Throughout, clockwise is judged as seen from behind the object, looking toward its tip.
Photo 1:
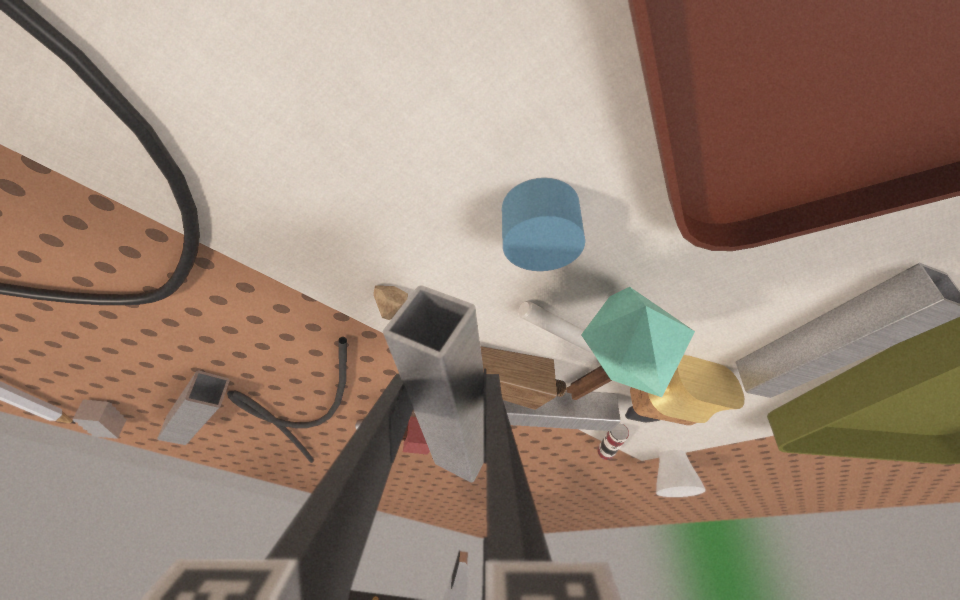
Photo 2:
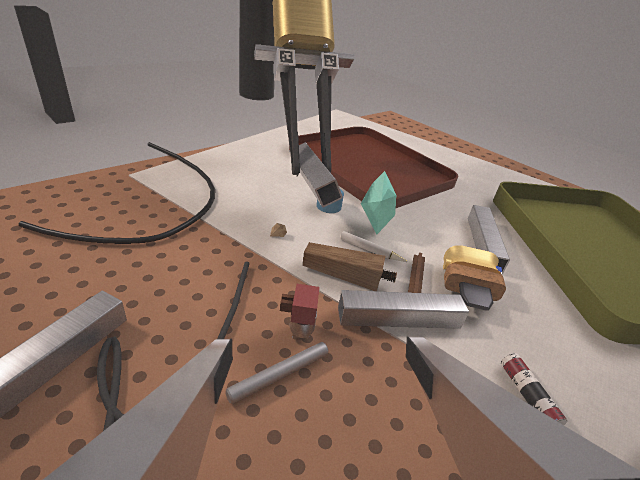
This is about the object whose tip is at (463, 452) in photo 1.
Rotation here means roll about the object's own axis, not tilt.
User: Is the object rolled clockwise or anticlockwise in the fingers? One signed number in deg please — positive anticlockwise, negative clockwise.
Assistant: -27
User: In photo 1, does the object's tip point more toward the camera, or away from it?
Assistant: away
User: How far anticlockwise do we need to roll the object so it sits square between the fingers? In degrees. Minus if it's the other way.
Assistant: 27
